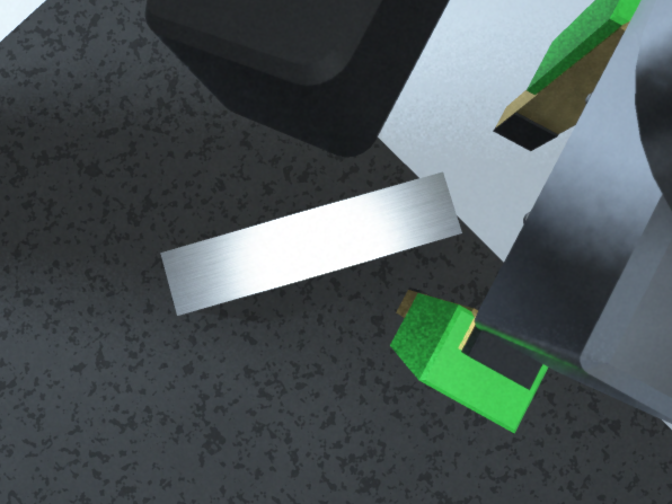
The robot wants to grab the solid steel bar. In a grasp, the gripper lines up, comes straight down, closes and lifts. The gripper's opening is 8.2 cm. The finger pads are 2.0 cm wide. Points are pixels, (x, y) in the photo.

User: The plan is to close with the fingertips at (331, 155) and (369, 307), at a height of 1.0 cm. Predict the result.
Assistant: It's held firmly, and lifts cleanly.
